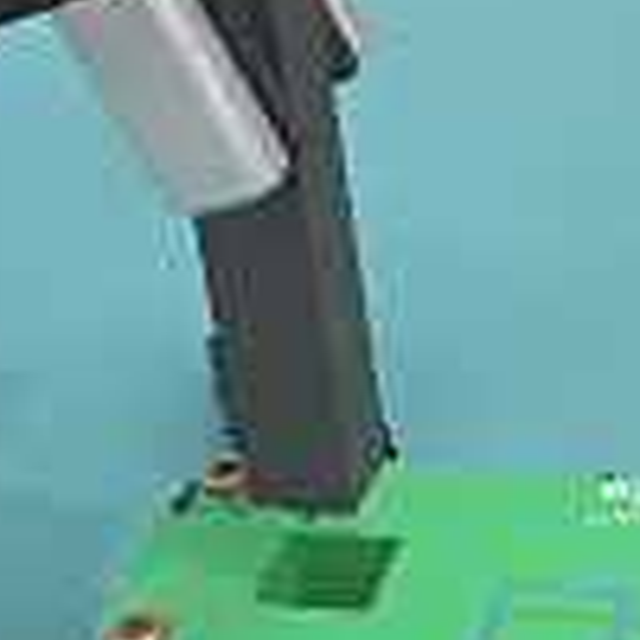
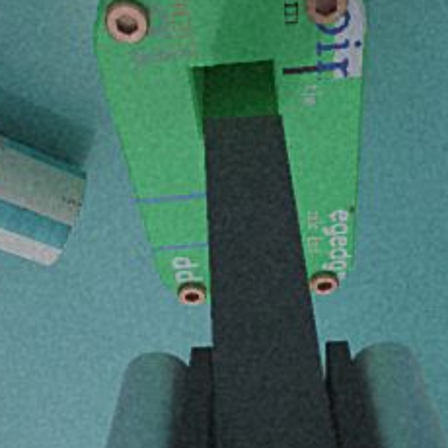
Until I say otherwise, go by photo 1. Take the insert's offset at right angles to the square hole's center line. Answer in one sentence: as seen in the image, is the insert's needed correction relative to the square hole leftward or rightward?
Its needed correction is leftward.

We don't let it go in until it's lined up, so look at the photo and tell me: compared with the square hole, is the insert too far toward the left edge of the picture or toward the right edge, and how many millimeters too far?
Toward the right edge, 0.8 mm

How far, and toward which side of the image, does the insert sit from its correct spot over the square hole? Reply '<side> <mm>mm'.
right 0.8mm

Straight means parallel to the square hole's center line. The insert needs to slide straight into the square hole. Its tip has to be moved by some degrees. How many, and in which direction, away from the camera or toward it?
2 degrees, away from the camera.

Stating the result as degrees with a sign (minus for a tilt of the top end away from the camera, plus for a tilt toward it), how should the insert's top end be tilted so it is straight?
+2°
